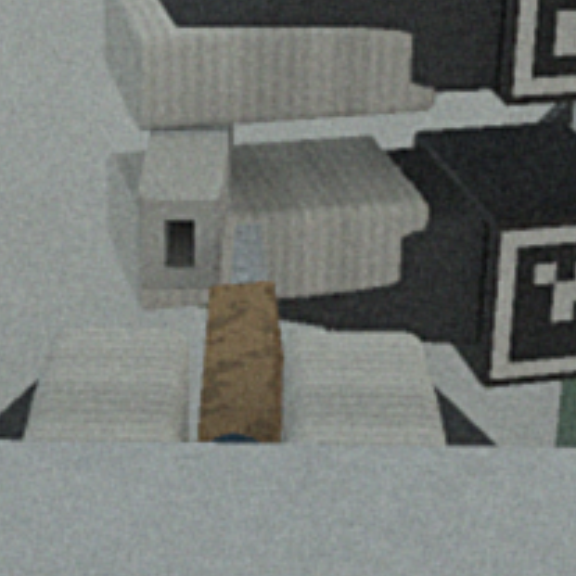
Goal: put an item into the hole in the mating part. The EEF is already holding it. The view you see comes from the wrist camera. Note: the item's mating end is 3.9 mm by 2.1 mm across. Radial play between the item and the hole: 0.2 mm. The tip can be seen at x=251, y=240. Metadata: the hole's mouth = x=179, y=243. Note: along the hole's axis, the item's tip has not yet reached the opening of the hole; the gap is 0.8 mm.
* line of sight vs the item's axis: 31 degrees
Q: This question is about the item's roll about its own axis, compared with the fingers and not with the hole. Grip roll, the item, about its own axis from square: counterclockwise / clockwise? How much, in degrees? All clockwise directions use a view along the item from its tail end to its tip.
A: counterclockwise, 7 degrees
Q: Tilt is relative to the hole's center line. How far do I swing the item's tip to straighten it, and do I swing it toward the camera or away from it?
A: 6°, away from the camera
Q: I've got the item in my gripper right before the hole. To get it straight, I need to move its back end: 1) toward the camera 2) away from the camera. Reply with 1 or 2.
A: 1
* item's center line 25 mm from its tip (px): x=242, y=430
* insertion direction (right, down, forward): [0.03, -0.40, 0.92]
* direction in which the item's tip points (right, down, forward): [0.03, -0.49, 0.87]
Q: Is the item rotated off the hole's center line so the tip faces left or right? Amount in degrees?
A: left, 1 degree
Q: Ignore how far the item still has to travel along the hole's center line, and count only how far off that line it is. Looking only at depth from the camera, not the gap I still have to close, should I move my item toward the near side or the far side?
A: Toward the far side.
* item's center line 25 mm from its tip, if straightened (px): x=241, y=395
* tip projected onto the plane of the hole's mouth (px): x=251, y=236
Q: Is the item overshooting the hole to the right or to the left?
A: right
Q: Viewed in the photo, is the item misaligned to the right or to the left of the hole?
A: Right
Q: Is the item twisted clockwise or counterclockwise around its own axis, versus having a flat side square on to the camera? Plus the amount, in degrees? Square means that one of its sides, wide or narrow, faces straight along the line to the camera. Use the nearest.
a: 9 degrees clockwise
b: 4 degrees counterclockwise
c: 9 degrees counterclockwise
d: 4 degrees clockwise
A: c
